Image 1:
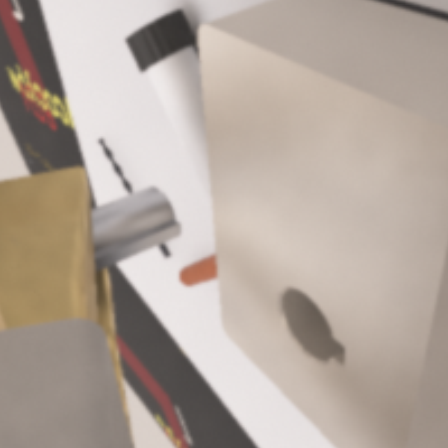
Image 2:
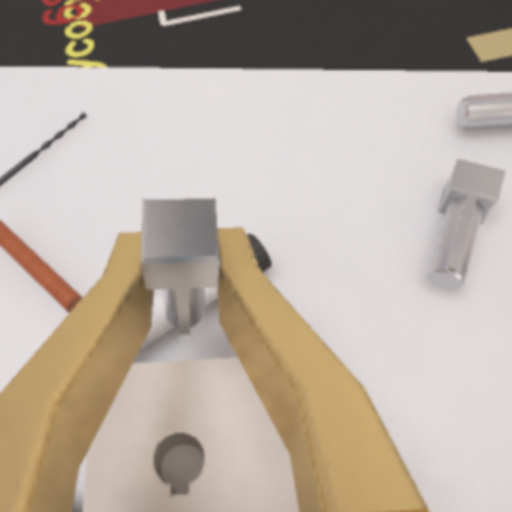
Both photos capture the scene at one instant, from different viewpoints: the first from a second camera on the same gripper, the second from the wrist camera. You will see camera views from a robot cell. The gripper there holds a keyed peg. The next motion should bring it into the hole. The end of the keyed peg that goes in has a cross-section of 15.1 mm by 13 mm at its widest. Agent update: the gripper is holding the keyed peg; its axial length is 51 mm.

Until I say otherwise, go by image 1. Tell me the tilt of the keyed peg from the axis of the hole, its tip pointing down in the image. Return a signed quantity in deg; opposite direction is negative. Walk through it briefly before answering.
Tip at (163, 210)
10 mm back along its center line: (125, 226)
If it were straight, that would be at (125, 227)
The difference has a component of 1.0 px up in the image
At about 4.37 px/mm, that's 1.0 / 4.37 = 0.2 mm
Its tail end leans asin(0.2 / 10) = 1° that way, so its tip points down in the image
=> 1

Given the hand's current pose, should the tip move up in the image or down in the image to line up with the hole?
Down

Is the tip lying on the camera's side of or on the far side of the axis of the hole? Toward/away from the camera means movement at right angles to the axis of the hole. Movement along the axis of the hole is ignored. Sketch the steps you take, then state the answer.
Tip at (163, 210), hole at (305, 326)
Gap along the axis ≈ 3.6 mm
Pushed straight in, it lands at (176, 204)
Its miss has a component of 59.5 px away from the camera
Scale that way ≈ 2.03 px/mm
Offset = 59.5 / 2.03 = 29.3 mm
=> Far side

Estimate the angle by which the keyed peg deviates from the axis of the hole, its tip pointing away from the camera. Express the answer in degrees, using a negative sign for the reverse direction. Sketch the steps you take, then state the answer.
If it were straight, the keyed peg would be seen about 69° from end-on
It's seen about 67° from end-on
Its tail end leans 69 - 67 = 2° towards the camera, so its tip points away from the camera
=> 2
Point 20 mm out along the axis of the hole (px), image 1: (215, 375)
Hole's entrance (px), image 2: (179, 458)
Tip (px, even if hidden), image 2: (184, 310)
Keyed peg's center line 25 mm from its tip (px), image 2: (182, 276)
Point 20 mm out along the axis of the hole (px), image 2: (173, 447)
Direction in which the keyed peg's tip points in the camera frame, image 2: [-0.06, 0.47, 0.88]
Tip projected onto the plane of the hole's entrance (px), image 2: (185, 315)
